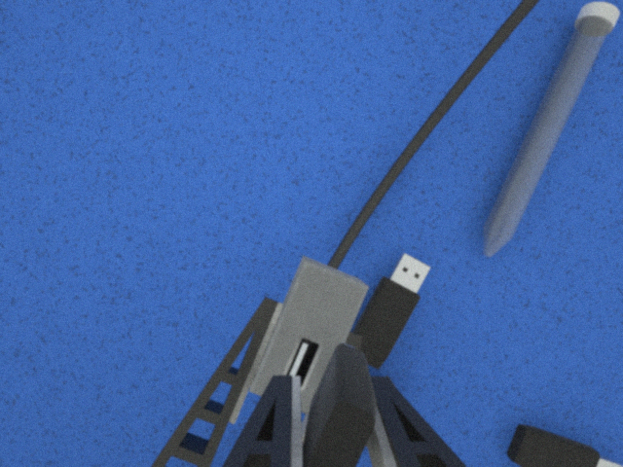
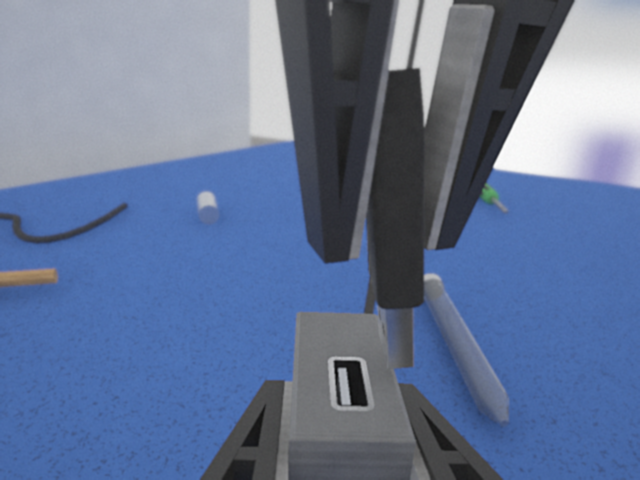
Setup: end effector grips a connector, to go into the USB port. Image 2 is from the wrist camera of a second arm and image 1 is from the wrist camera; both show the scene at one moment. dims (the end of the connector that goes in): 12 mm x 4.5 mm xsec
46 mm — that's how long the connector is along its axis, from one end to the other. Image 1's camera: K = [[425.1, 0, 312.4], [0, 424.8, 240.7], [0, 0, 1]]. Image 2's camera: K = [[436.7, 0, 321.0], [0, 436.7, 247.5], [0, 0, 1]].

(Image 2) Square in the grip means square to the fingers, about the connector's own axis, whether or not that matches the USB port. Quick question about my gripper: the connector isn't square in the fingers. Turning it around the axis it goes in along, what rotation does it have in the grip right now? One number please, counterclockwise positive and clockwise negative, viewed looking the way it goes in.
-23°
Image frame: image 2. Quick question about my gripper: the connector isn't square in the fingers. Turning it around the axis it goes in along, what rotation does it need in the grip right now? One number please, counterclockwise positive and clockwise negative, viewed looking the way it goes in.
23°
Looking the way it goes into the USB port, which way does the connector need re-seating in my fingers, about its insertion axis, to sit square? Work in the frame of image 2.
Counterclockwise
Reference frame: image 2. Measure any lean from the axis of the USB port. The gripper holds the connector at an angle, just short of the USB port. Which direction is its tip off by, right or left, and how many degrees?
Right, 7 degrees
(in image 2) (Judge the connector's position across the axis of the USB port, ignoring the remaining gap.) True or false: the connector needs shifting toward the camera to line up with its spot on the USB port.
True
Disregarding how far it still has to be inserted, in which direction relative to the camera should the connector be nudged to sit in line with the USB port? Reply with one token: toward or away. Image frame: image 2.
toward
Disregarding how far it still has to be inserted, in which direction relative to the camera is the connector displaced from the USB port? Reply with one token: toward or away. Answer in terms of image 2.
away
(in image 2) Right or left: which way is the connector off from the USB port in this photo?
It's off to the right.
